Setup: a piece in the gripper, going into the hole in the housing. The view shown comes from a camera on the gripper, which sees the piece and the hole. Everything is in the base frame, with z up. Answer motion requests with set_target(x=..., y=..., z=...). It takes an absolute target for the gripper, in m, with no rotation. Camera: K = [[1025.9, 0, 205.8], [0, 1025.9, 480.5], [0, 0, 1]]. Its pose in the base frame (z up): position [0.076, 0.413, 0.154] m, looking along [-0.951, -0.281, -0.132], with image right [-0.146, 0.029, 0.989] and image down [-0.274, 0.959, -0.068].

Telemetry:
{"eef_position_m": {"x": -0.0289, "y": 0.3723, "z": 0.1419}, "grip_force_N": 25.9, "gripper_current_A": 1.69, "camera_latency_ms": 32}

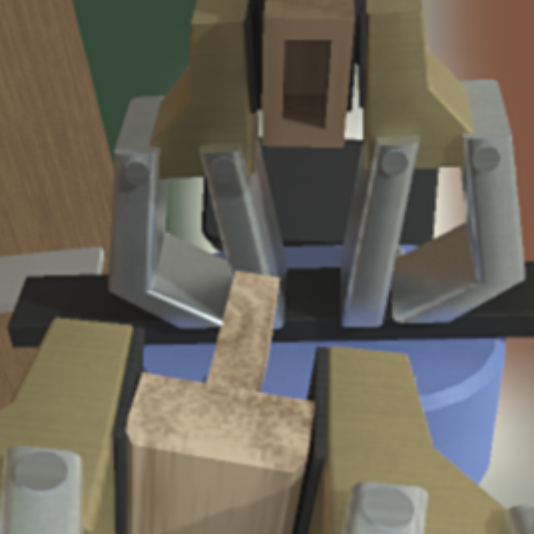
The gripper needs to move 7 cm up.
set_target(x=-0.0289, y=0.3723, z=0.2119)
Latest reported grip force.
25.9 N
